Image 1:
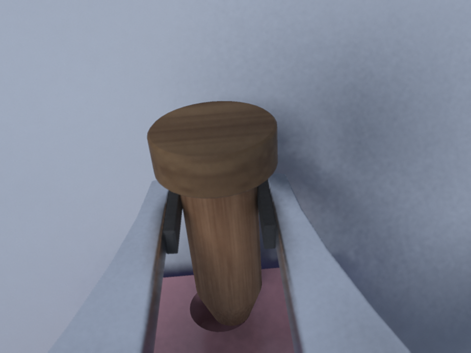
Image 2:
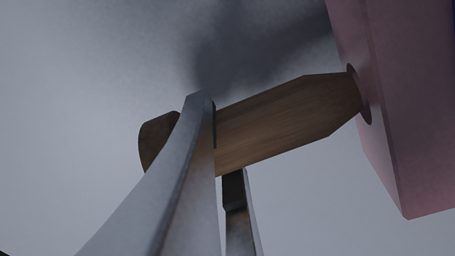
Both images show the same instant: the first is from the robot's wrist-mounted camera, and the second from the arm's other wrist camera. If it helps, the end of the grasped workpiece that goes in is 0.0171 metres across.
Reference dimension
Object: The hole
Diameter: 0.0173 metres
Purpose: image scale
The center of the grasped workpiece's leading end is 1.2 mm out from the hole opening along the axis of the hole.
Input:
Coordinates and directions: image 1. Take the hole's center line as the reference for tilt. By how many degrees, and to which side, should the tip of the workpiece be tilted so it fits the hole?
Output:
2° to the left
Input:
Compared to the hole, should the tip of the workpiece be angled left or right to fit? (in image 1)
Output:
Left.
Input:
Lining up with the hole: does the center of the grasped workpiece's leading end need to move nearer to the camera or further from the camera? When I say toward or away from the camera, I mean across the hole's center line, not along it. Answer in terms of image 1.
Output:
further
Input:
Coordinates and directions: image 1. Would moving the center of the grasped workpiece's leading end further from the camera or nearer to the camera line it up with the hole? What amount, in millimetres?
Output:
further, 2.7 mm
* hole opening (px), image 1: (220, 306)
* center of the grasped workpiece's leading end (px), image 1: (231, 310)
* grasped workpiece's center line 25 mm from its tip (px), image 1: (224, 240)
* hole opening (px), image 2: (358, 94)
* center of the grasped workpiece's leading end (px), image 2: (355, 90)
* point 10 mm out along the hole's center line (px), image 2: (321, 107)
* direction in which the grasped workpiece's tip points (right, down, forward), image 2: [0.91, -0.36, -0.21]
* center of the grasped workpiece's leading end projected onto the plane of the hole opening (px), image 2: (359, 89)
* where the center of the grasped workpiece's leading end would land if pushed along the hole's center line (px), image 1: (232, 313)
